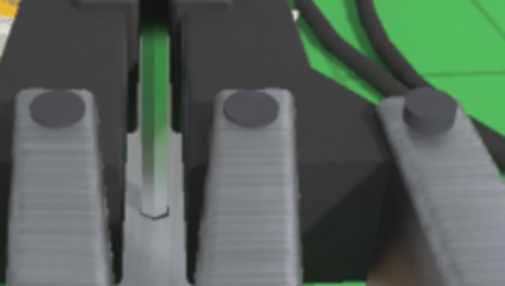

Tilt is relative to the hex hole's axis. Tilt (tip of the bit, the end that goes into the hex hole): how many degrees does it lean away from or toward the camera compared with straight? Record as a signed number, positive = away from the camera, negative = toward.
5°
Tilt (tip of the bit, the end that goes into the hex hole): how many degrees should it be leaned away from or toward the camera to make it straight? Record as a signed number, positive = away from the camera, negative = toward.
-5°
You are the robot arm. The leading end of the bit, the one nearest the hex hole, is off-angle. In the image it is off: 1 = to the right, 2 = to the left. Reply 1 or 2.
1
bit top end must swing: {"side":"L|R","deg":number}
{"side":"R","deg":3}
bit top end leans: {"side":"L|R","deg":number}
{"side":"L","deg":3}
